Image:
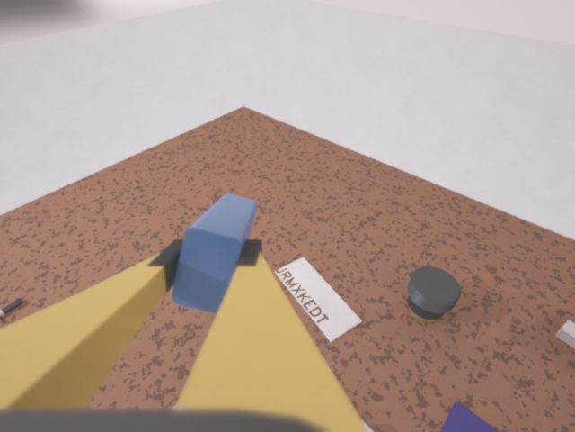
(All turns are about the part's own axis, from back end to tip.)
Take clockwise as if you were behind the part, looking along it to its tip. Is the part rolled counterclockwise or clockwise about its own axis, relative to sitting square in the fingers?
Clockwise
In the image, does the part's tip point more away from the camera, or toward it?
Away
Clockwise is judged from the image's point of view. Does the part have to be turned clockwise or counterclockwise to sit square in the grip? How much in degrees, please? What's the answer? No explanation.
Counterclockwise, 16°
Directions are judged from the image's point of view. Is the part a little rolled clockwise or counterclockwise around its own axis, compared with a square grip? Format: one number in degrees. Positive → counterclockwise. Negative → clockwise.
-16
